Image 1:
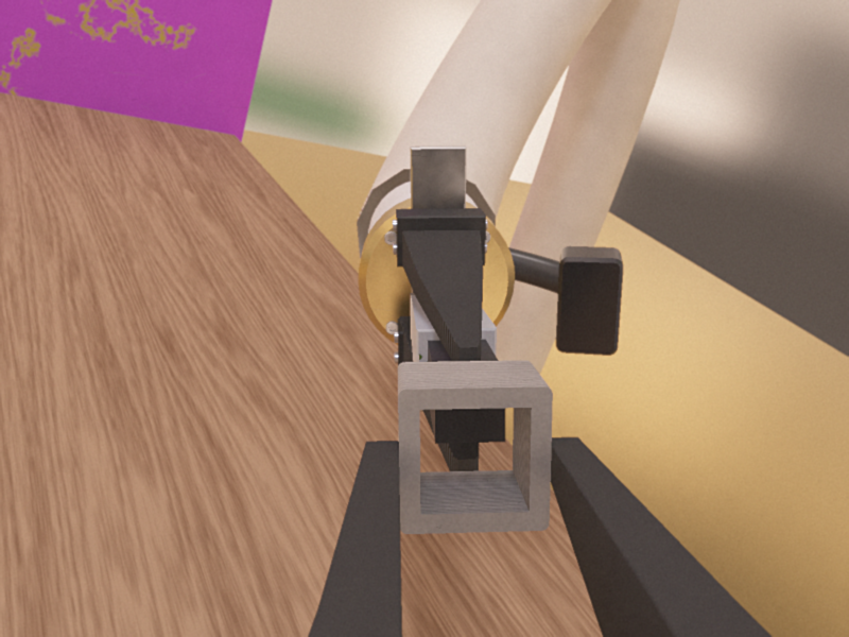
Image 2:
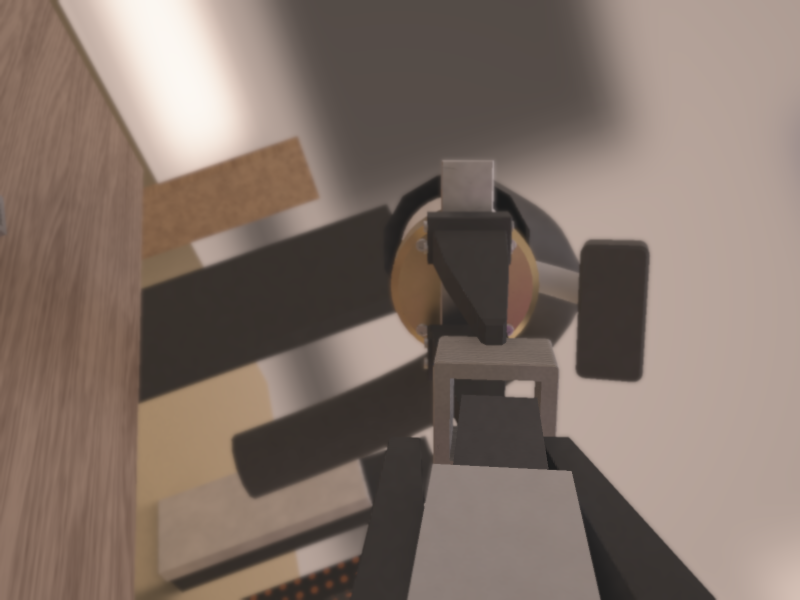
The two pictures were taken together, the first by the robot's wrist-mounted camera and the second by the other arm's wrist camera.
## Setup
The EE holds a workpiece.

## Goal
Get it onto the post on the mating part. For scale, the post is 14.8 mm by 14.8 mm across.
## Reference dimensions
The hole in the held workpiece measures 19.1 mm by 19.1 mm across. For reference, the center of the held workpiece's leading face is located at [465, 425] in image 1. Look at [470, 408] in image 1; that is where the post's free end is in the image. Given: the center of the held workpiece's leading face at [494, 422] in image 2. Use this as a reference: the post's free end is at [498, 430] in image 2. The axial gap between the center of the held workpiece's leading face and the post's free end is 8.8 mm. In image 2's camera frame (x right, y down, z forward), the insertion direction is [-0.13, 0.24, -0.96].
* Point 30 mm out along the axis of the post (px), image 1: [488, 461]
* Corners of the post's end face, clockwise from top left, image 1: [434, 374], [506, 373], [505, 442], [435, 443]
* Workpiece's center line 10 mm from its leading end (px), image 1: [470, 443]
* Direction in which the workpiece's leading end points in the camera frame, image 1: [-0.04, -0.19, 0.98]
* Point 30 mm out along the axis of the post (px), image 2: [497, 379]
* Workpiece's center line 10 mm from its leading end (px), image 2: [494, 404]
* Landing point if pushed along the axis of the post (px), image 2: [494, 439]
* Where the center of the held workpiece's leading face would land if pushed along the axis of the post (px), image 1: [461, 412]
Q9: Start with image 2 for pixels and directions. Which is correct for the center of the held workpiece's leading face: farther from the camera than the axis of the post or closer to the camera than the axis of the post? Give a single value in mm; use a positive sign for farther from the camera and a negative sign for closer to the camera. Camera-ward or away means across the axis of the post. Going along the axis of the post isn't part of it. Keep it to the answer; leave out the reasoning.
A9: 1.9
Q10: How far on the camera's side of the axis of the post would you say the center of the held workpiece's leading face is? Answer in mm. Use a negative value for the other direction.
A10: -1.9
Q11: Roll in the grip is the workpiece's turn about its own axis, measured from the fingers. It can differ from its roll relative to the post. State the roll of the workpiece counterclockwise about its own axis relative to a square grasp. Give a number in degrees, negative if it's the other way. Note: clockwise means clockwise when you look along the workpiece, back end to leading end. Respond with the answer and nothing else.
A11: 0.0
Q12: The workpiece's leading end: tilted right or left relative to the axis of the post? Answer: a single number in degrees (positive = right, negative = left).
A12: 0.6
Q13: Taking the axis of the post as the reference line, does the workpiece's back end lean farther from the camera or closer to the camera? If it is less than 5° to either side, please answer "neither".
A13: neither
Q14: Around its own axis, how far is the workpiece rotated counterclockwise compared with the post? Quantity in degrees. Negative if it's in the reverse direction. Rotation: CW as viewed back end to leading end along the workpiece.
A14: 0.0
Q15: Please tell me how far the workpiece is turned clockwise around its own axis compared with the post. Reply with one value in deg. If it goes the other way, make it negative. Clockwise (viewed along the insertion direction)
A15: 0.0
